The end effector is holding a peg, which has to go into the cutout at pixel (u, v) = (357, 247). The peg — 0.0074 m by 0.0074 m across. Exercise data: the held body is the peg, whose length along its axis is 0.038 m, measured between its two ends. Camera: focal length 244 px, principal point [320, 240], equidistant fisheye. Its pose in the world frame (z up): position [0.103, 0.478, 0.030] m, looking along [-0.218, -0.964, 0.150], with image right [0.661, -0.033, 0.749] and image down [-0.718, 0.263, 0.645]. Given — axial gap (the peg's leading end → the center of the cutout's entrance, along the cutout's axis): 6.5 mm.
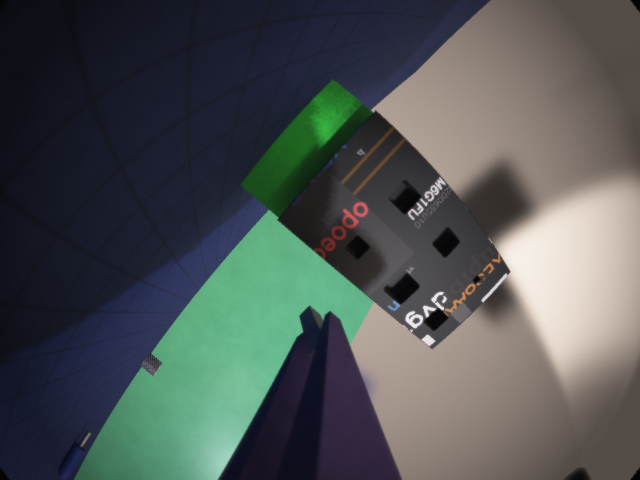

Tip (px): [309, 315]
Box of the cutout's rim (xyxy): [344, 234, 370, 260]
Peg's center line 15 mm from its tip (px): [314, 327]
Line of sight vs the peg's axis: 21°
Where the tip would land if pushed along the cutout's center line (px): [310, 308]
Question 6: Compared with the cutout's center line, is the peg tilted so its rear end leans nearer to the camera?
Yes
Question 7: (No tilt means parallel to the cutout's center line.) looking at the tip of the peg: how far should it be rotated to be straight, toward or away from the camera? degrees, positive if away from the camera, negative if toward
-13°
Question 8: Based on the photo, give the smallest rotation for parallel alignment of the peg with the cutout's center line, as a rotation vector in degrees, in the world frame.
[0, 0, 18]
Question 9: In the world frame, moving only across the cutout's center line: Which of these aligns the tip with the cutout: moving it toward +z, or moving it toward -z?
-z
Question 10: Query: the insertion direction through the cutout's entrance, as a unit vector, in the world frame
[0.01, -1.00, 0.00]
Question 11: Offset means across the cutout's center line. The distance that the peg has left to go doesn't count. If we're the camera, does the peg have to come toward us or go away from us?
toward us
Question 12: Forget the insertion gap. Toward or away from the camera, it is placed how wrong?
Too far away from the camera
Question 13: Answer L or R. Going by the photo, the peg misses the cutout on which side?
L
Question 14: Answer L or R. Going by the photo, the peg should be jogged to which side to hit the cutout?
R
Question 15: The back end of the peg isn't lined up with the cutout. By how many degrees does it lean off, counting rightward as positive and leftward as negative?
+12°
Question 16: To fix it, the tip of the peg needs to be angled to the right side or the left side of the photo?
It needs to be angled to the right side.
